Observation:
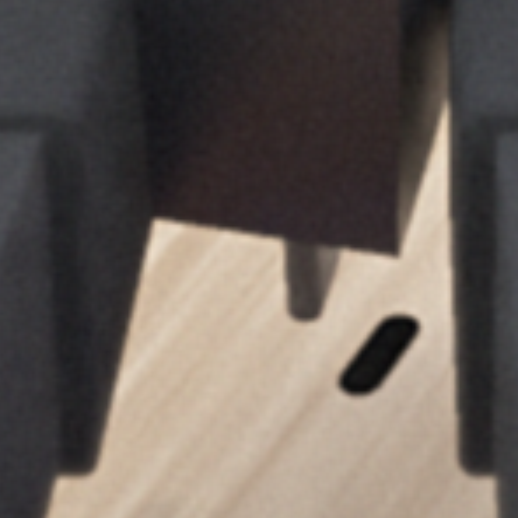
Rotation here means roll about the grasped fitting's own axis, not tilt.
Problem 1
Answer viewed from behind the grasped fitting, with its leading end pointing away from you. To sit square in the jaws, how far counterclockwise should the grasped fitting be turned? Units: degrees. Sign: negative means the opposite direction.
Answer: +12.2
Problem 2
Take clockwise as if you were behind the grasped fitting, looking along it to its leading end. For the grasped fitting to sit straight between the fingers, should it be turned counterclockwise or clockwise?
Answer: Counterclockwise
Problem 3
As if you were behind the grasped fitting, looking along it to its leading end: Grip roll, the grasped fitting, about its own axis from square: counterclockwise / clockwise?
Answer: Clockwise
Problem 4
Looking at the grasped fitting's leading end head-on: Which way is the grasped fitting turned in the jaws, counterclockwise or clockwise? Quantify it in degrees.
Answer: Counterclockwise, 12.2°
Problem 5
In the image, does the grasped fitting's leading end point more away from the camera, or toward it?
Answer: Away
